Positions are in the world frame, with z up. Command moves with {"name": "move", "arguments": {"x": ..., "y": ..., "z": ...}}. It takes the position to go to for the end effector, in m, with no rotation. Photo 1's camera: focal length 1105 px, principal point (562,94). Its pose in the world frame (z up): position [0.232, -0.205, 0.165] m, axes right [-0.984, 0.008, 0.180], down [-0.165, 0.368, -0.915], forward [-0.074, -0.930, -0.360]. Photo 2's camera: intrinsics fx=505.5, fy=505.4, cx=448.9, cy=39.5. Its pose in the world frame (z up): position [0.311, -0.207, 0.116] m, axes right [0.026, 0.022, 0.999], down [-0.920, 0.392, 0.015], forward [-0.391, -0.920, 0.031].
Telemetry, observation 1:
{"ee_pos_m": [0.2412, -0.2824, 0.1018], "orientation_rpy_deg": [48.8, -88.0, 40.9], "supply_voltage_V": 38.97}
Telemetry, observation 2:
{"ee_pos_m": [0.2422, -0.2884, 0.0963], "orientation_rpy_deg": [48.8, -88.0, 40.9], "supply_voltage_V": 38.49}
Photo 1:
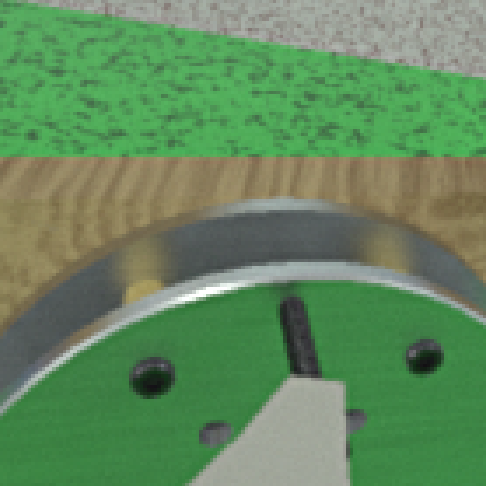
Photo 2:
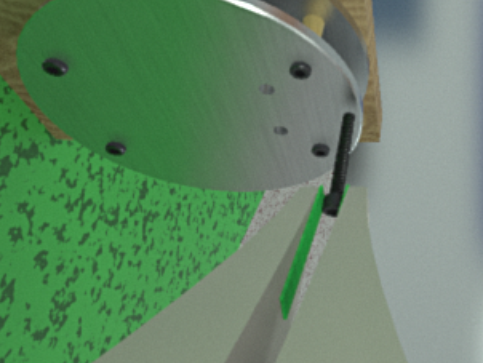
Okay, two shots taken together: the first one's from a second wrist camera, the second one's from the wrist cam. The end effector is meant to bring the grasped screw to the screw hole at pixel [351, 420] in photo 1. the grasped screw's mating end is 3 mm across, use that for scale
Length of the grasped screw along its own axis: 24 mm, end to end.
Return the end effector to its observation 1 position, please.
{"name": "move", "arguments": {"x": 0.2412, "y": -0.2824, "z": 0.1018}}
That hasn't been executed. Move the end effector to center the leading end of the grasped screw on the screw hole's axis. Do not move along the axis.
{"name": "move", "arguments": {"x": 0.2338, "y": -0.2916, "z": 0.0783}}
